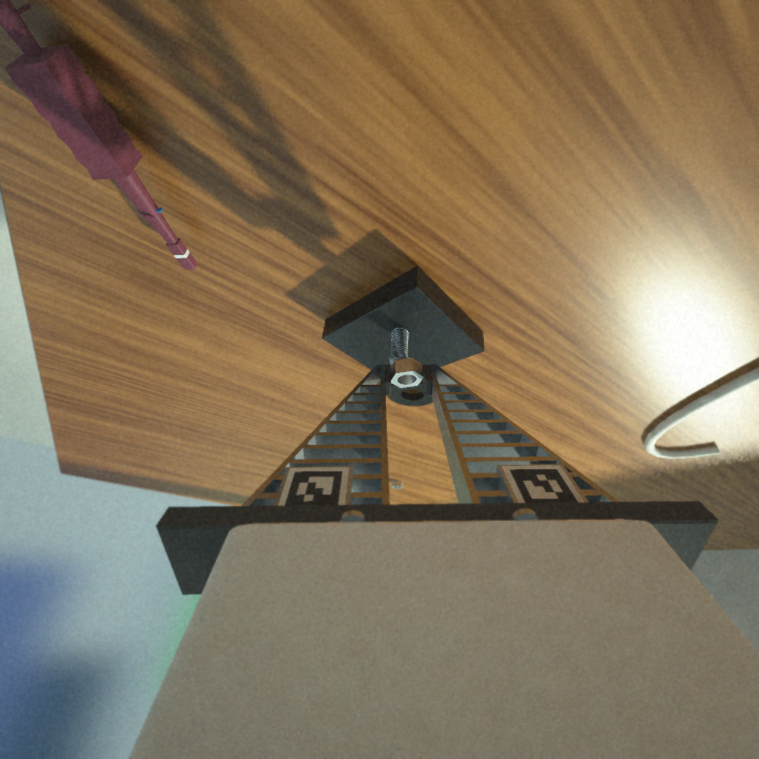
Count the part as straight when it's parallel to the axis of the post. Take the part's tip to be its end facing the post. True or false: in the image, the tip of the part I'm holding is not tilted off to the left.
False
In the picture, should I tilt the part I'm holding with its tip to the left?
No
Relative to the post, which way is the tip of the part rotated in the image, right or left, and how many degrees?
Left, 7 degrees
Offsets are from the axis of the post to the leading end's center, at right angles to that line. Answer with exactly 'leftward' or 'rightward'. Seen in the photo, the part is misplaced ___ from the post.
rightward
